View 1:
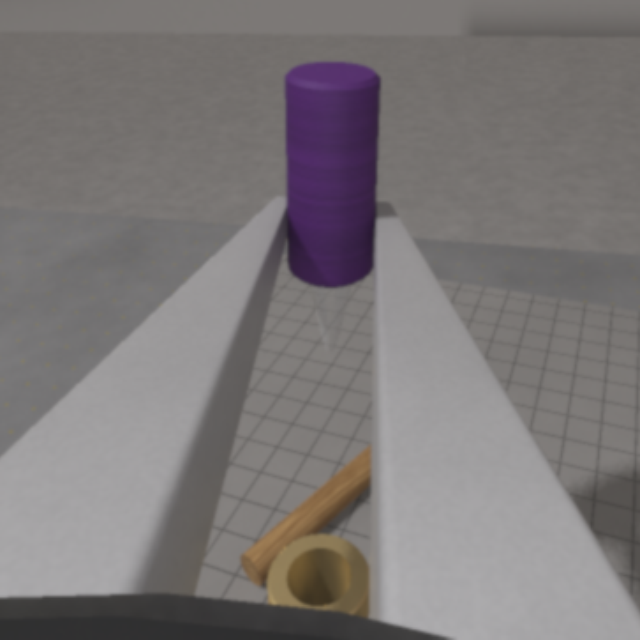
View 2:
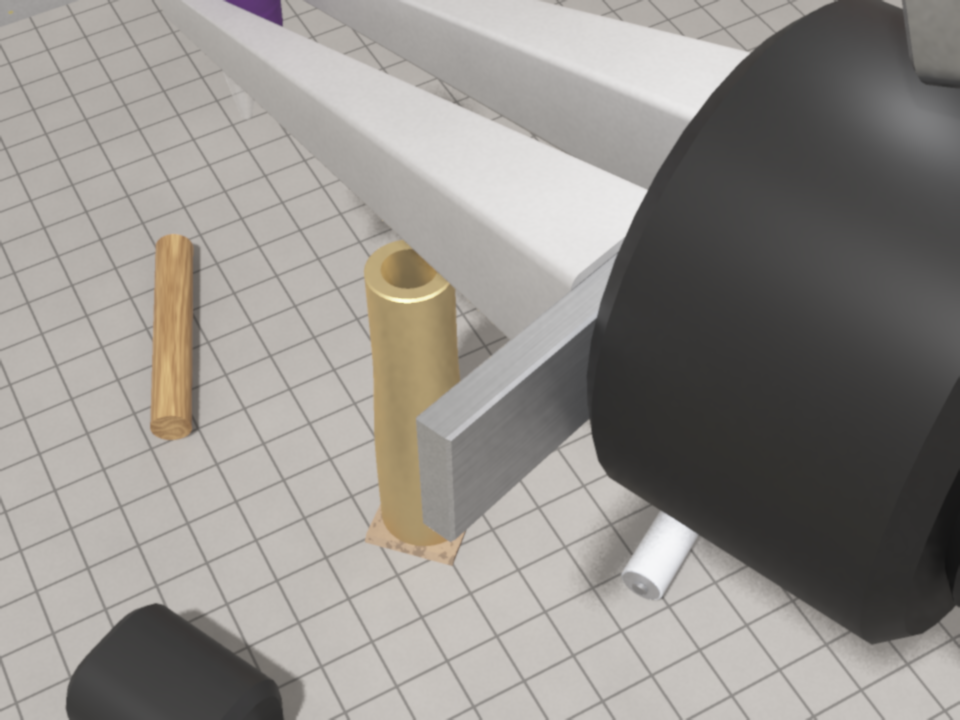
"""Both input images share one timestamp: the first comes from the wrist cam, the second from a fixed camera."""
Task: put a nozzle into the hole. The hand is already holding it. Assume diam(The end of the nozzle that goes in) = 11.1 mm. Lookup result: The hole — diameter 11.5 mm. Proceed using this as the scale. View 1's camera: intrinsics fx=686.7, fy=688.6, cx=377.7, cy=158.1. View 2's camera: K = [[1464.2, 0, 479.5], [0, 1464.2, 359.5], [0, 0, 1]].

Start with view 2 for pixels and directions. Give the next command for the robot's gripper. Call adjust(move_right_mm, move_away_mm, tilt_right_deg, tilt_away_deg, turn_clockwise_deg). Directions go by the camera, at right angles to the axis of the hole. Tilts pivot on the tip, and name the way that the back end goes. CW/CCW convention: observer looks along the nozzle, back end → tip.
adjust(28.8, -32.7, -1, 2, 0)
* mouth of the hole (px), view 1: (319,576)
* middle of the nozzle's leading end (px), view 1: (330,348)
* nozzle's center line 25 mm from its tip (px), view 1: (331,252)
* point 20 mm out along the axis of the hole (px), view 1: (319,487)
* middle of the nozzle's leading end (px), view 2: (246,116)
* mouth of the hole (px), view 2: (409,268)
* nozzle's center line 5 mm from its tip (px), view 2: (244,96)
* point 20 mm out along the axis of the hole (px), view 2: (403,192)
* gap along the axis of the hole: 16.8 mm
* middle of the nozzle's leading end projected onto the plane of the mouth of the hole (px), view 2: (257,179)
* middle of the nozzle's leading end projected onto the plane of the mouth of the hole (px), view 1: (329,408)
